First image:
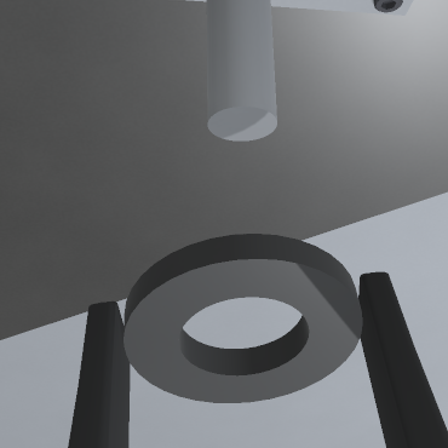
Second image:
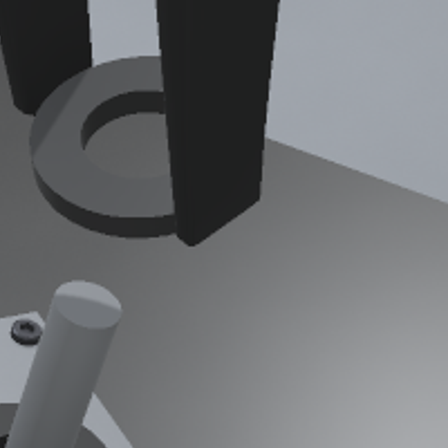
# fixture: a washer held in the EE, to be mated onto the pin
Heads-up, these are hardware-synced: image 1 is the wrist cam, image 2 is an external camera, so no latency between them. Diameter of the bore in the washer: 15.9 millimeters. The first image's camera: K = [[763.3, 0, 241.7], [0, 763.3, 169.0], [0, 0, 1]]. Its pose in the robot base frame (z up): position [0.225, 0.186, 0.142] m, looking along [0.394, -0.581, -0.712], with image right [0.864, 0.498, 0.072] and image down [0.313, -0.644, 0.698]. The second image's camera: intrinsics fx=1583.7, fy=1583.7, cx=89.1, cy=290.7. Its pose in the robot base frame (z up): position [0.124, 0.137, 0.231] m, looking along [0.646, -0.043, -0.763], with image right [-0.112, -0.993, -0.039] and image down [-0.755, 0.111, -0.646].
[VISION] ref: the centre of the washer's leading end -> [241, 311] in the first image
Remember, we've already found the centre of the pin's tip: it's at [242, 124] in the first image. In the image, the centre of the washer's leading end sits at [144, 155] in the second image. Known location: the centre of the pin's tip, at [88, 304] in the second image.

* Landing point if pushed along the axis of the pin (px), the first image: [236, 124]
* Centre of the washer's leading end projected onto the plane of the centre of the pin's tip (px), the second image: [91, 308]
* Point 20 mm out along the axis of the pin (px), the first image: [246, 259]
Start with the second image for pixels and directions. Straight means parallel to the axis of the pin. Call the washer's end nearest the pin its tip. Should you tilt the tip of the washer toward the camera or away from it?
toward
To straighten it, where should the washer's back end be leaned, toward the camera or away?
It should be leaned away from the camera.
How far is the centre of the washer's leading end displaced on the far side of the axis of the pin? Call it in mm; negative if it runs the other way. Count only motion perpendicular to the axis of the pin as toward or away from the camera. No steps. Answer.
-0.5
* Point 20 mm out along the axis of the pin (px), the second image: [125, 193]
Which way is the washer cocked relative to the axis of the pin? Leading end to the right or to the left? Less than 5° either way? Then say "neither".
Right
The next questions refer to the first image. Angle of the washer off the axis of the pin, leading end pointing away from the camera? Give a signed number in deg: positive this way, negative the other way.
+21
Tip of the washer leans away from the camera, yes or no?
Yes
